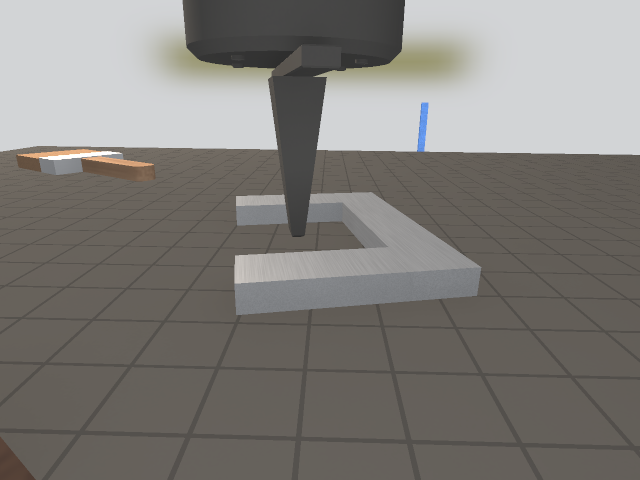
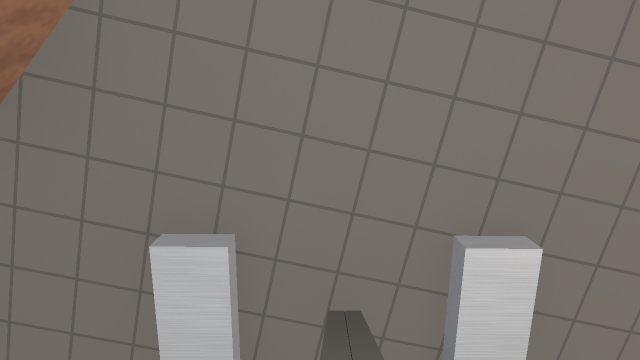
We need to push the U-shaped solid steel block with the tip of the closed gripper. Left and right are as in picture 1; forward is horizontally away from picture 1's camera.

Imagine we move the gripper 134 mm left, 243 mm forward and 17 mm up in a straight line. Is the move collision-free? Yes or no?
No
